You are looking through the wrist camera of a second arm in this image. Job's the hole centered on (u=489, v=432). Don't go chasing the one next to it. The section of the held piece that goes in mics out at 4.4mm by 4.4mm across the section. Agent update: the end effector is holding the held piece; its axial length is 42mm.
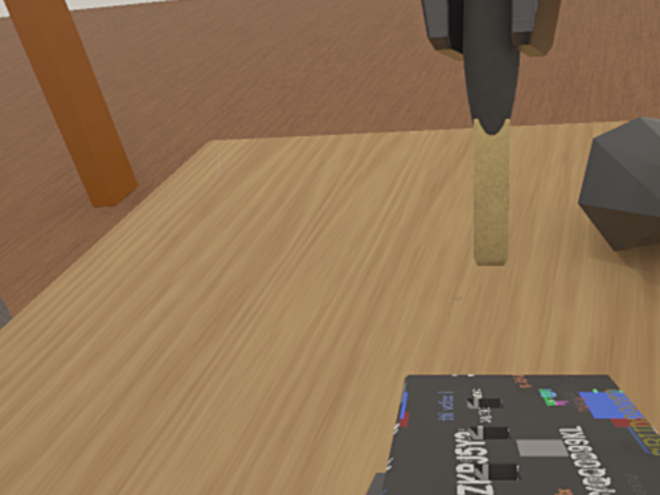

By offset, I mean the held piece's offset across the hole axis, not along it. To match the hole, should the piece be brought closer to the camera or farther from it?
Closer
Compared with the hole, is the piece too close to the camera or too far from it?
Too far
